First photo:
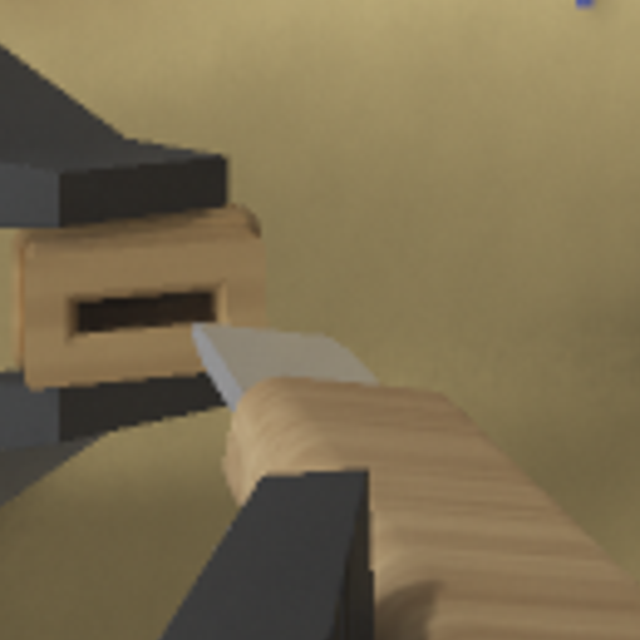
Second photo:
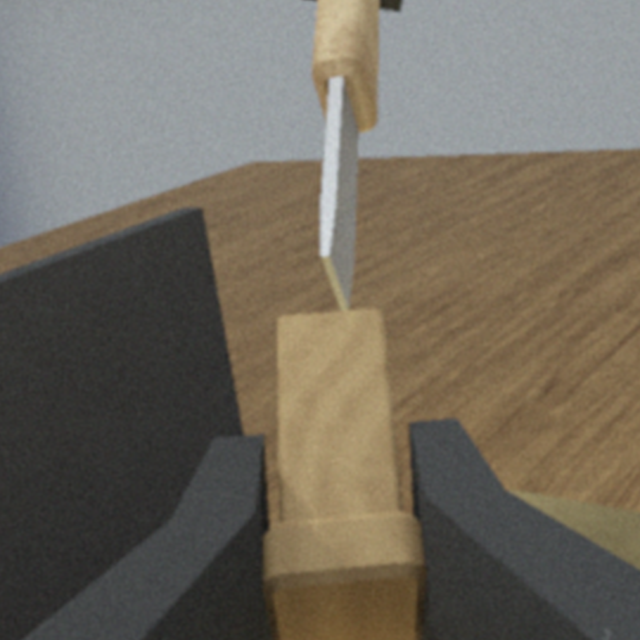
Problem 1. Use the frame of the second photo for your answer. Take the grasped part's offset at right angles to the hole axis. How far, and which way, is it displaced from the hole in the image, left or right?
1 mm right
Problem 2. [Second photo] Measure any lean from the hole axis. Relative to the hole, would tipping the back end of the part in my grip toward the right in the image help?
No
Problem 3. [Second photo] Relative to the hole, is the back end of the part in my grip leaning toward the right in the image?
Yes
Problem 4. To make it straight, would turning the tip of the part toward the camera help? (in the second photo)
No
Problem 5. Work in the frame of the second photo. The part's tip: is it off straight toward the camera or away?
Toward, by 3°.
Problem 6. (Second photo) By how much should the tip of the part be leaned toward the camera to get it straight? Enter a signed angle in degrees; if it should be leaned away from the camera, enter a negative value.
-3°
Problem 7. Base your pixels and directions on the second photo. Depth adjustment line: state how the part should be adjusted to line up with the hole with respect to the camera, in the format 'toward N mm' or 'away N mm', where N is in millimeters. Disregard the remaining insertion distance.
toward 8 mm
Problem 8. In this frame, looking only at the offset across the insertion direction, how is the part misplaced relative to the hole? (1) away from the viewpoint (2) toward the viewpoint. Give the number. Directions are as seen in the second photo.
1
